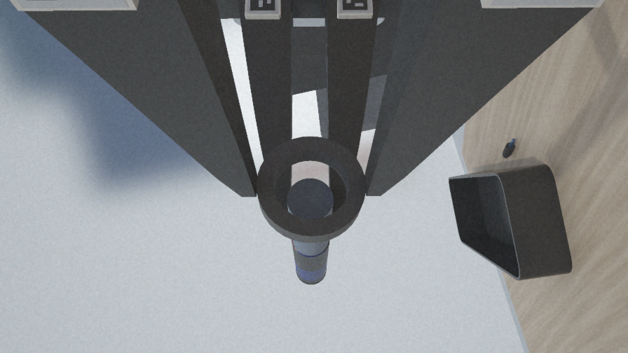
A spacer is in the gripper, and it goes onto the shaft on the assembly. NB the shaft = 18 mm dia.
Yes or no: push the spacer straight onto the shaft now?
No. Swing the spacer's rear end 2° to the left, pivoting on its leading end. Then guide it straight on.
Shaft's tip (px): (310, 199)
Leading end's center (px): (310, 192)
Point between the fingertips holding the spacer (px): (311, 186)
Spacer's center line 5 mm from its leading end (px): (311, 187)
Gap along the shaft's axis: 3.3 mm
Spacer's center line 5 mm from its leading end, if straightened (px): (310, 187)
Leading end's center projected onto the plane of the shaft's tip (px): (310, 196)
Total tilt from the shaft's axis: 2°
